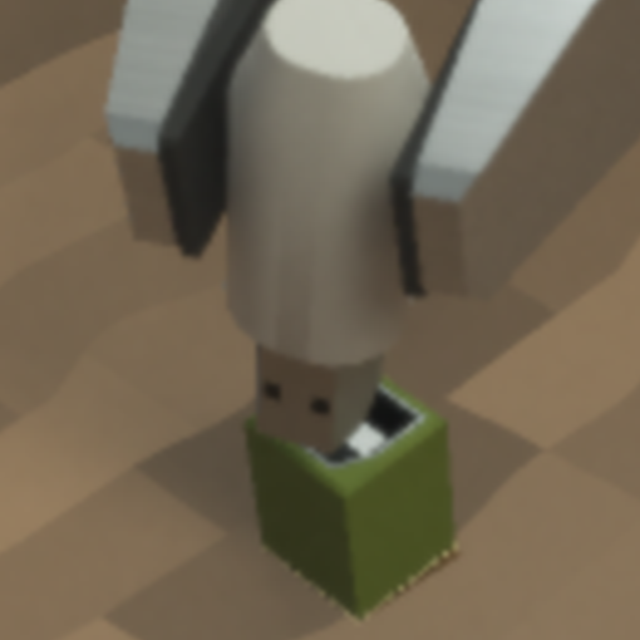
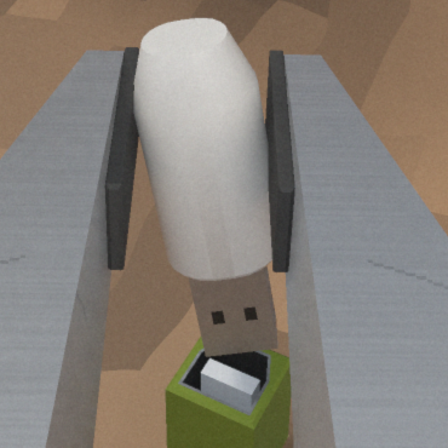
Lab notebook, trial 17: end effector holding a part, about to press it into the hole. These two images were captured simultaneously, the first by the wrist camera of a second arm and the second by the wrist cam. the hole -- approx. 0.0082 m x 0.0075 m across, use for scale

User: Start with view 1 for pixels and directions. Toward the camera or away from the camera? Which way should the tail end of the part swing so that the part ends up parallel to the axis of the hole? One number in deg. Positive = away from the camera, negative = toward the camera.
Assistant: 8.6

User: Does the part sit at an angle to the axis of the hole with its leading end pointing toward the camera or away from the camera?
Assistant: Away

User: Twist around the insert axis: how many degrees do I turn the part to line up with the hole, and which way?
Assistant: 27.4°, clockwise

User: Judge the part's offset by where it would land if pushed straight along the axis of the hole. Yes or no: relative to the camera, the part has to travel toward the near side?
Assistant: No

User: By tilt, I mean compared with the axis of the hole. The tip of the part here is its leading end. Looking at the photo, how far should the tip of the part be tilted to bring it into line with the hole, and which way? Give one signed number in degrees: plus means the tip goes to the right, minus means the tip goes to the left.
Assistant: 6.5°

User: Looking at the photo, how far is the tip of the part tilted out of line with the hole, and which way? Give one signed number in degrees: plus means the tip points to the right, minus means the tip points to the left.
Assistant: -6.5°
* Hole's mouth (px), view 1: (344, 417)
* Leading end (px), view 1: (310, 406)
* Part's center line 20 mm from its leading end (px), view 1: (323, 227)
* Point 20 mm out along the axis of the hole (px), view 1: (321, 214)
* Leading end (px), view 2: (241, 329)
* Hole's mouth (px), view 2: (230, 371)
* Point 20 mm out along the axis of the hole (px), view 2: (233, 243)
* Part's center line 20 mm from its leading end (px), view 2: (213, 188)
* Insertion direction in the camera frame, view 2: [-0.02, 0.85, 0.53]
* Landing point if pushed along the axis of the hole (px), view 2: (241, 351)
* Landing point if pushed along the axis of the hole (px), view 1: (315, 441)

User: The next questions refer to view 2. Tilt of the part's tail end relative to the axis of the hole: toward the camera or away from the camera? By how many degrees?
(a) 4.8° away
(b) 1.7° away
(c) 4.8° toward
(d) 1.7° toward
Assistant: a

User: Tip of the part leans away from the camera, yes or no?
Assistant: No
